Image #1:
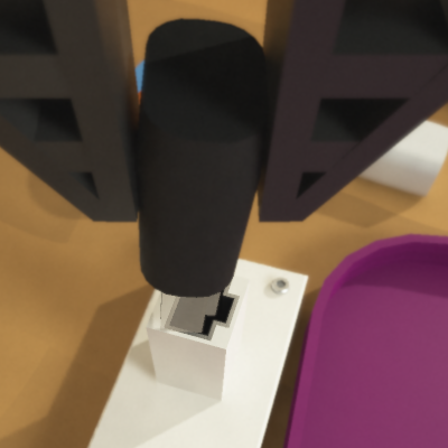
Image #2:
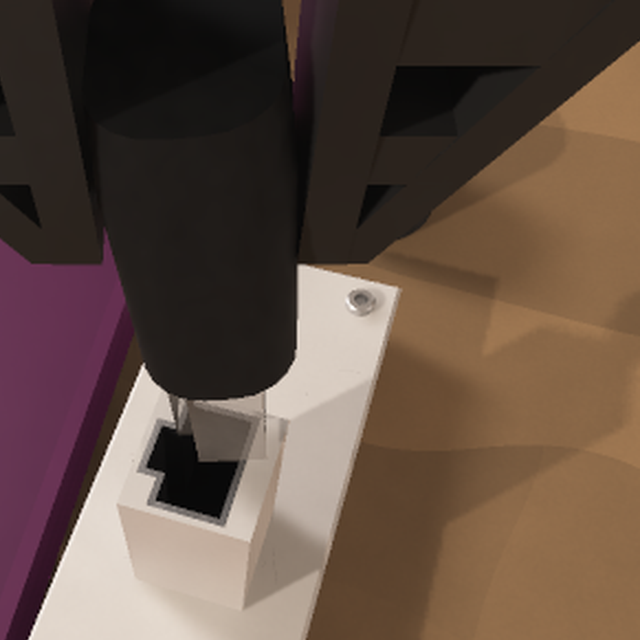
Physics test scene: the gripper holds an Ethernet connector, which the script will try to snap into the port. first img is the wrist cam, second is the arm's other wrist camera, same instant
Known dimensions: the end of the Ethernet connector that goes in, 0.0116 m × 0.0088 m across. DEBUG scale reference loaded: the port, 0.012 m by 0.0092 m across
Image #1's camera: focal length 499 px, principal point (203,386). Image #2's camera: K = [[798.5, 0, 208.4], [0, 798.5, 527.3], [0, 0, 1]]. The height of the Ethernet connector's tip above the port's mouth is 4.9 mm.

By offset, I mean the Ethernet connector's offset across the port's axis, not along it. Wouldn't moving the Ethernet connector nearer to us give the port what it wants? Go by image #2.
Yes
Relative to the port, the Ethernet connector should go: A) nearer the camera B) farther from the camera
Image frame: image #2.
A
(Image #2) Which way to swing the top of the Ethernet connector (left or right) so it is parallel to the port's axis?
Right
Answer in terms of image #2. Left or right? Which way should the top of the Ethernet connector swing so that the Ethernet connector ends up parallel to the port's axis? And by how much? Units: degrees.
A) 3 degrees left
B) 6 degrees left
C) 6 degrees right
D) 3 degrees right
C
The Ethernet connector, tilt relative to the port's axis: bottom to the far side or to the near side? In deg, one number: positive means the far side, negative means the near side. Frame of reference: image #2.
-1
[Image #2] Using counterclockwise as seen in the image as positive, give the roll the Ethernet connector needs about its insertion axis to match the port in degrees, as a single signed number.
-17
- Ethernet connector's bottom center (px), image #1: (181,301)
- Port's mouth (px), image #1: (199,302)
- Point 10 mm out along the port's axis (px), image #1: (198,267)
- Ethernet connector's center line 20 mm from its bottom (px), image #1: (190,217)
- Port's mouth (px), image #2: (204,460)
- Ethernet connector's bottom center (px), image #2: (232,412)
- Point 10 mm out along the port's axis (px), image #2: (204,410)
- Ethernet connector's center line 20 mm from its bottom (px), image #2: (214,272)
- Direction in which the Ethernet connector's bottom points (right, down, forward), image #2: [0.10, 0.42, 0.90]
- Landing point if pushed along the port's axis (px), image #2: (231,436)
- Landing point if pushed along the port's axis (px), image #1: (182,316)
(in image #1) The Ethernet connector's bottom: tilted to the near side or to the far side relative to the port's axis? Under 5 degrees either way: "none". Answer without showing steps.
none
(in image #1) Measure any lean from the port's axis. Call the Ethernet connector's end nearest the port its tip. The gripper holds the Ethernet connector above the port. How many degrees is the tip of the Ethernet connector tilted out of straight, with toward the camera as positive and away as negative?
-2°
